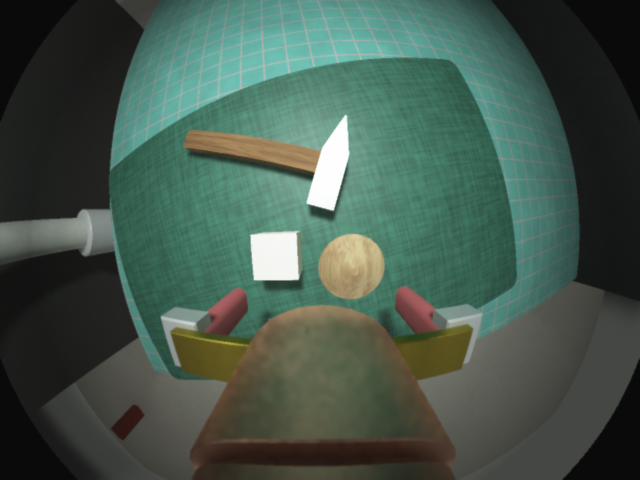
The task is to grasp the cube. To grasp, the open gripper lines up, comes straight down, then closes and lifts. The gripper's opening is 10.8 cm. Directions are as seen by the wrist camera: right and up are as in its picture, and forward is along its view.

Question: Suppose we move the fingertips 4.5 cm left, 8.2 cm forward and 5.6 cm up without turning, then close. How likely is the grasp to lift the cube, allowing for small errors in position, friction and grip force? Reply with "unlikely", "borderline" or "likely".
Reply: borderline

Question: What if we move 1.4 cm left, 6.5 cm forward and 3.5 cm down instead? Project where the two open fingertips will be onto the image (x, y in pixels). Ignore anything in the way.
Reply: (257, 314) and (359, 315)

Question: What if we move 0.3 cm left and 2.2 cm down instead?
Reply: (246, 328) and (388, 327)

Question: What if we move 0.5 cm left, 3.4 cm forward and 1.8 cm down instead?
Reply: (256, 310) and (376, 309)

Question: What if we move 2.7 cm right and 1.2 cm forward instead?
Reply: (286, 298) and (420, 293)

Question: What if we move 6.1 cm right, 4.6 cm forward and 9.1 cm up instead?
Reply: (328, 190) and (433, 193)

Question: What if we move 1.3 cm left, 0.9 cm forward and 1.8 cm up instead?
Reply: (235, 275) and (376, 274)

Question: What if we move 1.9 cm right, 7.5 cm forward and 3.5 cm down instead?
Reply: (288, 313) and (386, 310)

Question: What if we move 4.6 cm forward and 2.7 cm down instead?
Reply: (265, 315) and (377, 314)
